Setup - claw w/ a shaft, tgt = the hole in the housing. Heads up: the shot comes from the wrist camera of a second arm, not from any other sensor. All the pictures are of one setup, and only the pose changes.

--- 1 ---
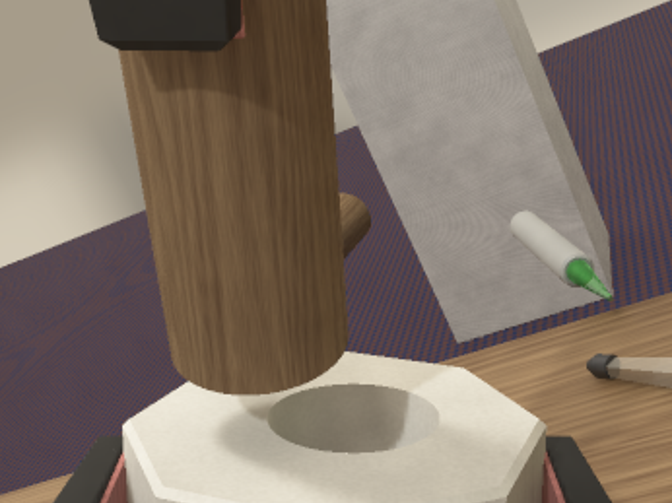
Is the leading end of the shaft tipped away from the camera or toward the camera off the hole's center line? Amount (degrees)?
away, 16°
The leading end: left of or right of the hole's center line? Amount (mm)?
left, 14.4 mm
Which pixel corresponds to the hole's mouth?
(353, 415)
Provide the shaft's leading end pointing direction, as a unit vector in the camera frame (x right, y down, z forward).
[0.05, 0.87, 0.49]

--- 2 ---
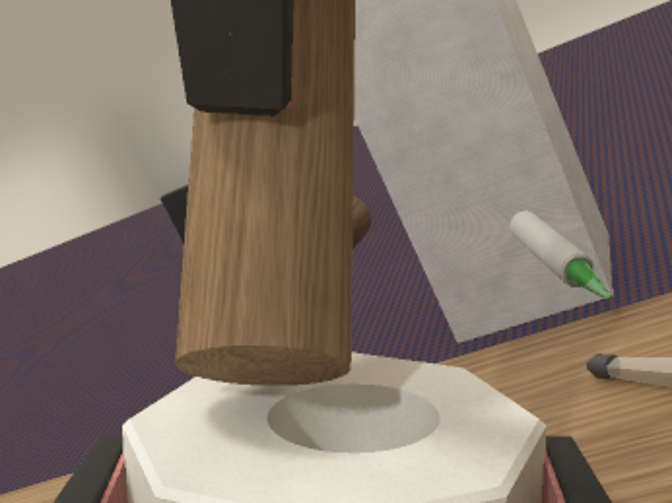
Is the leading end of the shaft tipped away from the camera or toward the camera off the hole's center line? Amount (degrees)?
toward, 34°
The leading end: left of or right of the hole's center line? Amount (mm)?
left, 14.0 mm
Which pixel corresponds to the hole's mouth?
(353, 415)
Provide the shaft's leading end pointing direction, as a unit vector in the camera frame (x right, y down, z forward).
[-0.01, 0.94, -0.35]

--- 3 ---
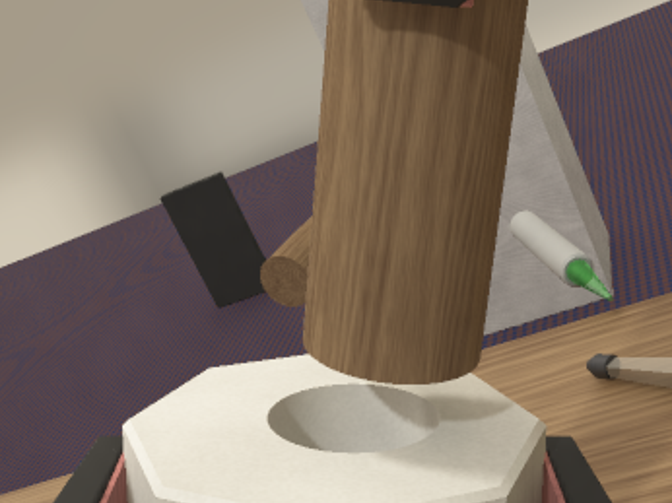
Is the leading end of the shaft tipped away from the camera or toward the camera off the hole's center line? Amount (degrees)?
away, 4°
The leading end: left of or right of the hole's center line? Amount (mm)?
right, 5.9 mm
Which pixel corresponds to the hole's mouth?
(353, 415)
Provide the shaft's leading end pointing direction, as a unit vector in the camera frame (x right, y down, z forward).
[-0.09, 0.95, 0.30]

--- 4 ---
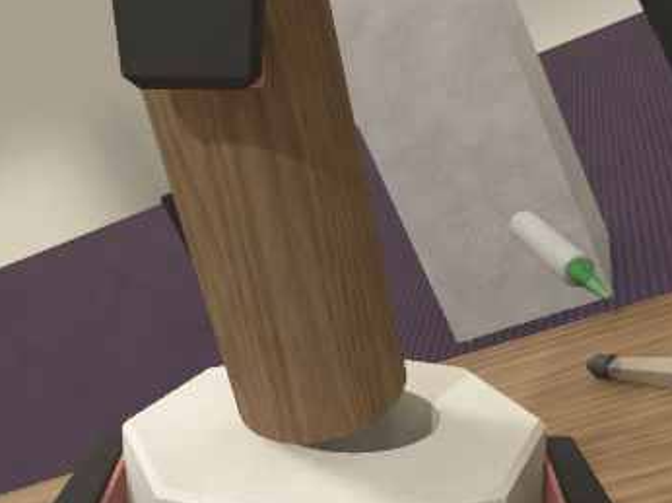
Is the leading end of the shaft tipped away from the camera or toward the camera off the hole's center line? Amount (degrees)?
away, 14°
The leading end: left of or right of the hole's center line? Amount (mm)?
left, 5.0 mm
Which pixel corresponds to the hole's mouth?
(353, 415)
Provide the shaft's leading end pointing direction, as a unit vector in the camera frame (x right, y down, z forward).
[0.19, 0.87, 0.45]

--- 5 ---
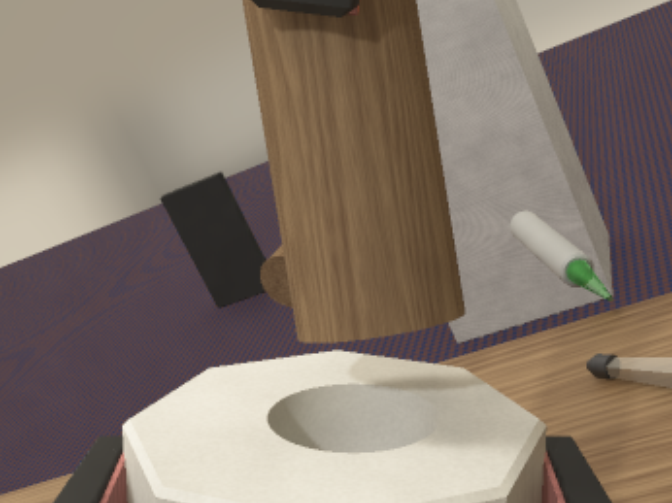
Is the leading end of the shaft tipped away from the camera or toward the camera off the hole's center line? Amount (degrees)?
toward, 11°
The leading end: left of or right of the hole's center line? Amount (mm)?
right, 4.4 mm
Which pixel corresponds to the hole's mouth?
(353, 415)
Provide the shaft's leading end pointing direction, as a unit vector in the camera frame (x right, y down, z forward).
[0.16, 0.99, 0.04]

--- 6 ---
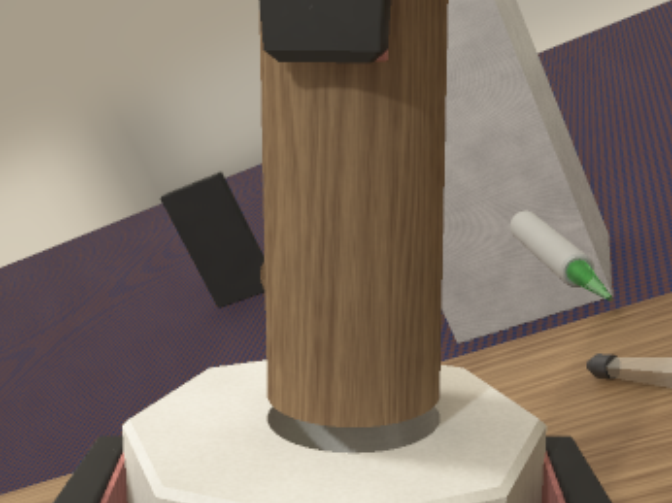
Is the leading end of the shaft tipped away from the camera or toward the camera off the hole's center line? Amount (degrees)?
0°
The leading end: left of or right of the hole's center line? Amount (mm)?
0.0 mm
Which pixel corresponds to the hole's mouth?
(353, 415)
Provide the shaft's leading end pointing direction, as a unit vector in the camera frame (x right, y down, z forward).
[0.00, 0.97, 0.23]

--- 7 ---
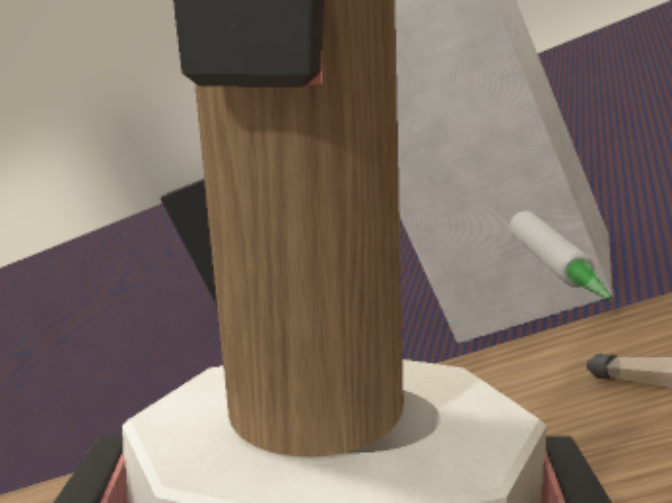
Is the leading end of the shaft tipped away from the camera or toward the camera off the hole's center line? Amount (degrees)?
away, 10°
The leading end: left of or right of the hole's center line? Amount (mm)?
left, 5.9 mm
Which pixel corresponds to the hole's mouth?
(353, 415)
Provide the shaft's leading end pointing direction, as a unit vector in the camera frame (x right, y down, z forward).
[0.04, 0.92, 0.39]

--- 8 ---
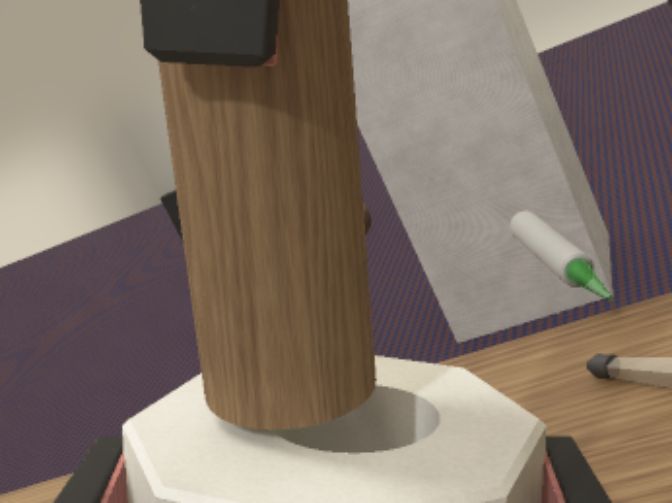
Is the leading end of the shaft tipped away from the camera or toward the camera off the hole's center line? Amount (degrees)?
away, 6°
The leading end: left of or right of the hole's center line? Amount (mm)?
left, 9.9 mm
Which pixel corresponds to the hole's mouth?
(353, 415)
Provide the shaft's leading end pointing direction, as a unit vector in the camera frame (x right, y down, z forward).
[0.07, 0.94, 0.33]
